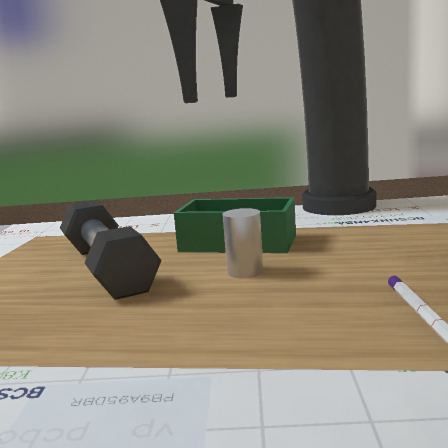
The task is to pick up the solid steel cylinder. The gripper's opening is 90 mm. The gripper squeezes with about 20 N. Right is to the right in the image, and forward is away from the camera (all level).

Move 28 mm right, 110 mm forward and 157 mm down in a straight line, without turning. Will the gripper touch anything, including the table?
Yes.
